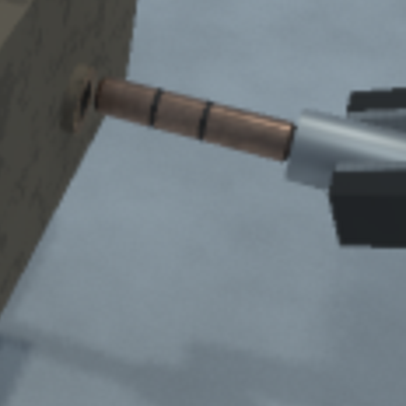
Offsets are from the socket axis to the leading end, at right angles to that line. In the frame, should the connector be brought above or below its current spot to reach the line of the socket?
Below

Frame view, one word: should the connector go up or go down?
down

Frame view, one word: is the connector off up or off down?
up
